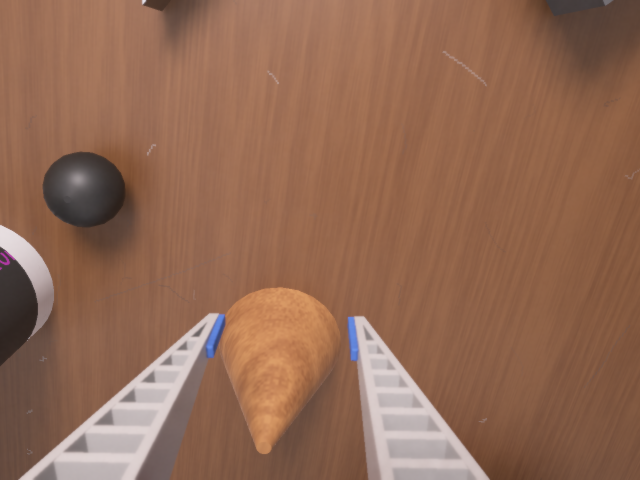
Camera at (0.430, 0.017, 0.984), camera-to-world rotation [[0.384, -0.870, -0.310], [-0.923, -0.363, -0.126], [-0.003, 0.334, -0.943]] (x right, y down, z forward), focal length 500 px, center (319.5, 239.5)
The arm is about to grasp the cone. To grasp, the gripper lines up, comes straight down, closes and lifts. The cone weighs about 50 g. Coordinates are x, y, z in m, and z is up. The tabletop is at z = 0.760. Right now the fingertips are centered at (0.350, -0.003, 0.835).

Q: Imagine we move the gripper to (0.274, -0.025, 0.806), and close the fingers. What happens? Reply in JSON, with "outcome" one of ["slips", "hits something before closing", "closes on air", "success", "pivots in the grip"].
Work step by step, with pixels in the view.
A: Open fingertips: (227, 444) and (319, 446)
Their height above the table: 0.046 m
Way in: clear.
Between the pads: nothing. They close 0.009 m to the side of it.
Answer: {"outcome": "closes on air"}

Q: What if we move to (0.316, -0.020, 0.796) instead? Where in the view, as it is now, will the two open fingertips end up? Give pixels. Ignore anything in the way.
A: (251, 352) and (346, 354)

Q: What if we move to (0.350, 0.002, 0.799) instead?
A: (229, 271) and (331, 273)

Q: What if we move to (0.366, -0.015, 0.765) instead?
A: (288, 226) and (376, 228)

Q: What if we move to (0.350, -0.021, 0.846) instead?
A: (271, 355) and (400, 357)

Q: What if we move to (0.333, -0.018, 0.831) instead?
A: (251, 367) and (365, 369)

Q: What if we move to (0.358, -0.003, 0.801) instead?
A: (247, 261) and (351, 263)

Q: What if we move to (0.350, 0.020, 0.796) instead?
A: (187, 252) and (289, 254)
